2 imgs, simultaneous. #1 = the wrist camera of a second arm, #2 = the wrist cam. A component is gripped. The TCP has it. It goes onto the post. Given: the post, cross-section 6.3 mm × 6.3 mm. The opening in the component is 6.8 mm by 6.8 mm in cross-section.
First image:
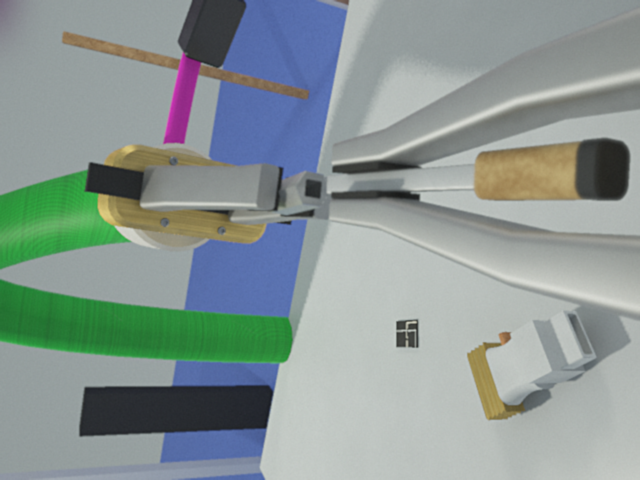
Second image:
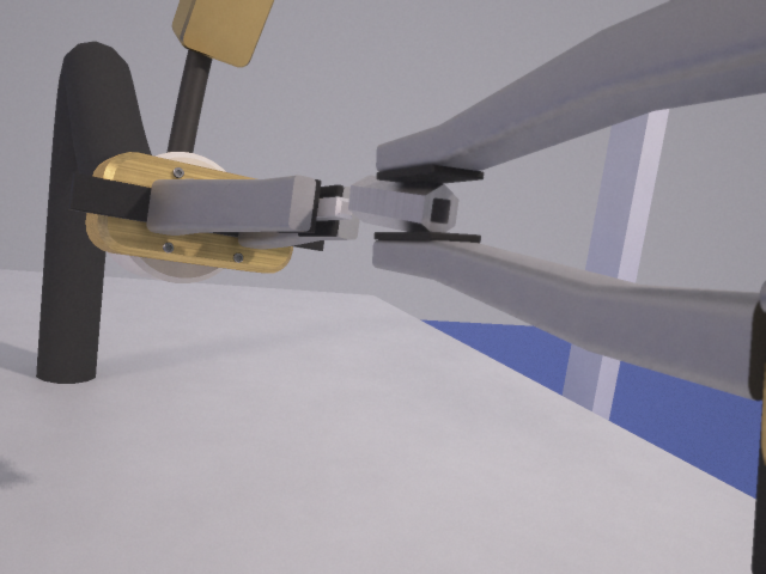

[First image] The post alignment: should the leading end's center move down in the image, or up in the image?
Up
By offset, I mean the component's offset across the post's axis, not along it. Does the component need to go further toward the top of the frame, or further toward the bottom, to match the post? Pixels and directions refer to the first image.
Further toward the top
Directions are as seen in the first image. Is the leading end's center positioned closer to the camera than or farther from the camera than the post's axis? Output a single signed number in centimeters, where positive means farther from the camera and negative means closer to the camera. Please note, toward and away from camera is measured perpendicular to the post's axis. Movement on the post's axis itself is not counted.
-0.29
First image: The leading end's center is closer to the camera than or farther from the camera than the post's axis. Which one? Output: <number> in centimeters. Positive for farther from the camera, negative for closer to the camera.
-0.29
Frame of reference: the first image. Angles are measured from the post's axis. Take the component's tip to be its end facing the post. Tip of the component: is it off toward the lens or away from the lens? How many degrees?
Toward the lens, 7°
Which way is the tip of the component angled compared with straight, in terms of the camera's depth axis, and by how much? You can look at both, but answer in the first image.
Toward the camera, 7°
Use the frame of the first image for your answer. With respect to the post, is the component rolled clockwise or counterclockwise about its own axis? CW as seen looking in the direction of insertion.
Counterclockwise
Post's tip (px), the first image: (332, 185)
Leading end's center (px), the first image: (313, 188)
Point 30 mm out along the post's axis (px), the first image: (291, 187)
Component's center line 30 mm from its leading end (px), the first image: (283, 198)
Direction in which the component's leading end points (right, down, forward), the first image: [0.43, -0.05, -0.90]
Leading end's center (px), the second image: (365, 198)
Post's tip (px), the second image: (346, 208)
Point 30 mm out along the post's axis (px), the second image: (401, 204)
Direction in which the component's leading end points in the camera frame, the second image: [-0.62, -0.20, 0.76]
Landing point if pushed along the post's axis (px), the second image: (350, 200)
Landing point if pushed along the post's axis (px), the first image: (325, 188)
